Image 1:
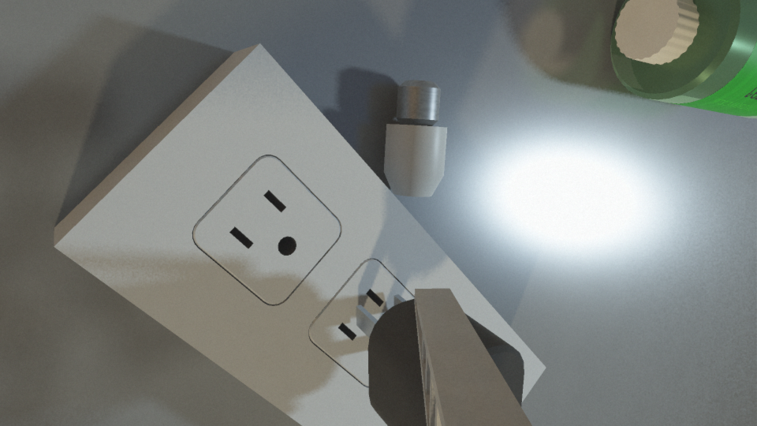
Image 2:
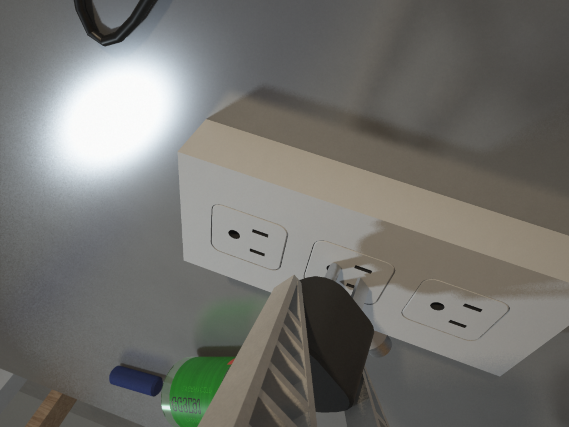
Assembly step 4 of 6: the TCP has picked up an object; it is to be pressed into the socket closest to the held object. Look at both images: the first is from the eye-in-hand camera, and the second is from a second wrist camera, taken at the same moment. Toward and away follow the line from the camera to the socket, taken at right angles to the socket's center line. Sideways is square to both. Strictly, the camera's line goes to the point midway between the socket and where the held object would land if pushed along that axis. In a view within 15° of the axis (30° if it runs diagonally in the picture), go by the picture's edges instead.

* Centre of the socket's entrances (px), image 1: (371, 324)
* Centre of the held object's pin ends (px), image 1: (377, 324)
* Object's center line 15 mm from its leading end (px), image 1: (403, 348)
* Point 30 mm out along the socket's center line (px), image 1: (428, 362)
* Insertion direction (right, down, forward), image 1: [-0.50, -0.15, 0.86]
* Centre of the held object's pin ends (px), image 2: (343, 277)
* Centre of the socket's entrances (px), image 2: (346, 274)
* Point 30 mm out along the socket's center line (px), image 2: (329, 338)
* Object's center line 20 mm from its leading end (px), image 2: (328, 314)
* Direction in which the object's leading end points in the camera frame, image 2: [0.39, -0.56, 0.73]
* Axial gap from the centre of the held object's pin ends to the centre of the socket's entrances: 1.2 mm
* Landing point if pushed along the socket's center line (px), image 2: (344, 275)
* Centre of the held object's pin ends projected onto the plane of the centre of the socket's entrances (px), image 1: (375, 323)
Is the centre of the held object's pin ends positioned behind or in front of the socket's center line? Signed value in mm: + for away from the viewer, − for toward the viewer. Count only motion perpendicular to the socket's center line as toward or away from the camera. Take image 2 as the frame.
0.9
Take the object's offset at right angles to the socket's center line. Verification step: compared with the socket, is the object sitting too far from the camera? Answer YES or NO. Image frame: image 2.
YES
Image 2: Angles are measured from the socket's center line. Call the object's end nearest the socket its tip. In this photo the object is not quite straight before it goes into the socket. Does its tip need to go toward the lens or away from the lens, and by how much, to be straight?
Toward the lens, 6°
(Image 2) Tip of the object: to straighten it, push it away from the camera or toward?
Toward
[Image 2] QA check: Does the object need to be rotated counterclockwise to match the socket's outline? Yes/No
Yes
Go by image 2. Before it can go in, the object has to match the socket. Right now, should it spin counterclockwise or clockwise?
counterclockwise
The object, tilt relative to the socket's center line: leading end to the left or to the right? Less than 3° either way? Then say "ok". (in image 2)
Right
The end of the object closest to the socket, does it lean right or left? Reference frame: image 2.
It leans right.
